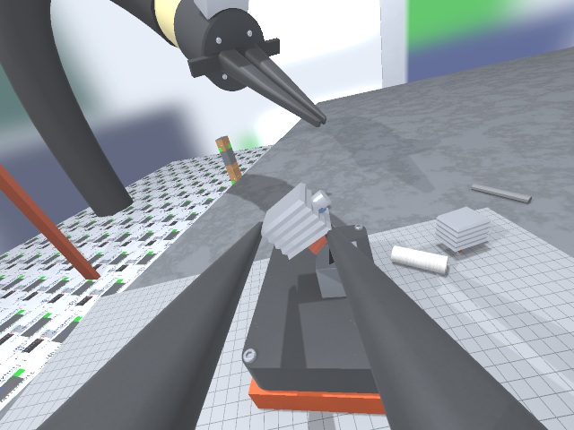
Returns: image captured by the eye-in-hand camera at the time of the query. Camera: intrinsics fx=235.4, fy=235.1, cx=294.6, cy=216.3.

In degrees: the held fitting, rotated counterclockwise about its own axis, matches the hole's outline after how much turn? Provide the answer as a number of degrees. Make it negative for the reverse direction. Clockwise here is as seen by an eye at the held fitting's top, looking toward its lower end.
-5
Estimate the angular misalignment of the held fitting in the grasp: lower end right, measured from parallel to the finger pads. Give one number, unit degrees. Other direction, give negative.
43
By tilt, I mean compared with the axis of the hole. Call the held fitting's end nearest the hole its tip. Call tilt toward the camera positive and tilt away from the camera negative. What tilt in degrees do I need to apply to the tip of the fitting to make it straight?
-3°
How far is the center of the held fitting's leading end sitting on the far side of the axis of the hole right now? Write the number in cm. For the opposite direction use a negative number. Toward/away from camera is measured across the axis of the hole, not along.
0.10
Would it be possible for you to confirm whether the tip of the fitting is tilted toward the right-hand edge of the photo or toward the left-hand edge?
It is tilted toward the right-hand edge.
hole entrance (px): [336, 254]
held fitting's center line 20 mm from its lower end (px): [297, 221]
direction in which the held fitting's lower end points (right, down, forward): [0.68, 0.65, 0.33]
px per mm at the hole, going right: 1.7
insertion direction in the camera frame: [0.22, 0.84, 0.50]
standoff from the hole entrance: 0.93 cm
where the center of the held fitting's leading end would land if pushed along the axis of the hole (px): [323, 255]
